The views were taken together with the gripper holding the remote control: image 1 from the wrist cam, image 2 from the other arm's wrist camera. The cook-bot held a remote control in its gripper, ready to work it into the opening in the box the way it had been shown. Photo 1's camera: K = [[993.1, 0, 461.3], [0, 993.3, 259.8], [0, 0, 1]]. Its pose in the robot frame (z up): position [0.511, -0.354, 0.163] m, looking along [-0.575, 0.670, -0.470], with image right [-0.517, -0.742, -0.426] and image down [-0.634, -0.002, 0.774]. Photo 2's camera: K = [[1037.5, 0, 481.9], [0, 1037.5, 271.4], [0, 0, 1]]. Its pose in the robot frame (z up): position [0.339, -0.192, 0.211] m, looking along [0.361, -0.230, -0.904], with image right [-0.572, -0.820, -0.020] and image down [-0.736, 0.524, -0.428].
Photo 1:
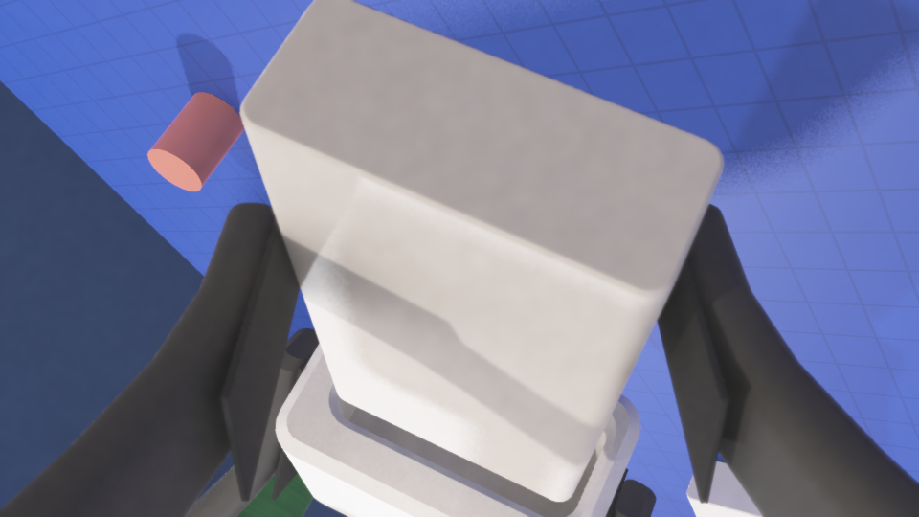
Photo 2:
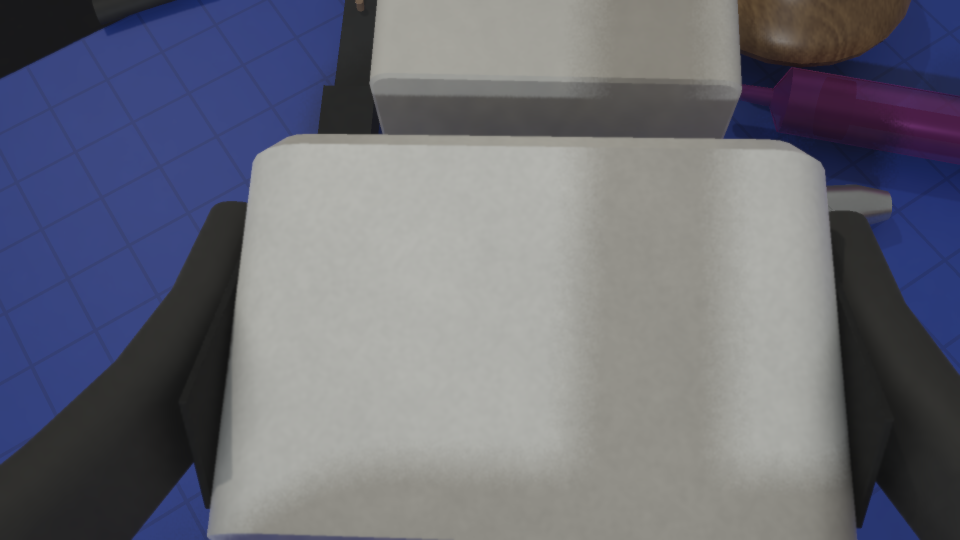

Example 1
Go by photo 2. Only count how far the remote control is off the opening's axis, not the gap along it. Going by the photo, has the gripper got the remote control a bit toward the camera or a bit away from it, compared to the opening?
A bit toward the camera, 1.9 mm.
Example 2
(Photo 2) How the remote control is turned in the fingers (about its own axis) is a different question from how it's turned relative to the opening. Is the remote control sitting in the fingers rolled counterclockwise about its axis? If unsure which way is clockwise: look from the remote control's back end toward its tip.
No
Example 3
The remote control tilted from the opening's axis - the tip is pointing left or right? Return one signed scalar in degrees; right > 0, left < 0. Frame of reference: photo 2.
-1
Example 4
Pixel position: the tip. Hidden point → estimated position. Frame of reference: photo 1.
[469, 403]
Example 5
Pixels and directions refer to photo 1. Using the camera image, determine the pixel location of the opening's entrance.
[471, 413]
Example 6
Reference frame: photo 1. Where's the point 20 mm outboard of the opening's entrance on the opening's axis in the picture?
[472, 377]
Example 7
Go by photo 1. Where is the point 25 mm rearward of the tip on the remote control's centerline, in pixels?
[471, 353]
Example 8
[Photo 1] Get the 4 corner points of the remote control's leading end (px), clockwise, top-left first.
[380, 311], [605, 414], [565, 504], [334, 393]
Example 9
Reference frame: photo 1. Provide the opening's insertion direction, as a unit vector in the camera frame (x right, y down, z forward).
[0.00, 0.43, 0.90]
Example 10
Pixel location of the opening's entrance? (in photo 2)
[547, 207]
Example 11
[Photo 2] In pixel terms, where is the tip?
[552, 117]
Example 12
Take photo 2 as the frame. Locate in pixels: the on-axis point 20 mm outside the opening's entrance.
[549, 66]
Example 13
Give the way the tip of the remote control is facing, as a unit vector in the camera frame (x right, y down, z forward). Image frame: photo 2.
[-0.04, 0.94, -0.35]
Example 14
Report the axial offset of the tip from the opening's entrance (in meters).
0.0116
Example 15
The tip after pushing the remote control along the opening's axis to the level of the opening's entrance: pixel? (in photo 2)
[551, 201]
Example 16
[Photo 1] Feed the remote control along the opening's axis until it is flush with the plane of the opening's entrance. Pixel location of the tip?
[469, 423]
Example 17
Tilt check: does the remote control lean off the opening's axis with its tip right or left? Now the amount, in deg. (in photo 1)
1 deg left
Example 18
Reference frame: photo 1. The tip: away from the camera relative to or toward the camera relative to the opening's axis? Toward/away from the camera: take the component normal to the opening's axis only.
Toward
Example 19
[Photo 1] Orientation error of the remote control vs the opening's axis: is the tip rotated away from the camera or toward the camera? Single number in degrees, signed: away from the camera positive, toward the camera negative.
0
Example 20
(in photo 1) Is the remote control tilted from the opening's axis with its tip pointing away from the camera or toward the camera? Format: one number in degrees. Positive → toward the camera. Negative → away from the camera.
0
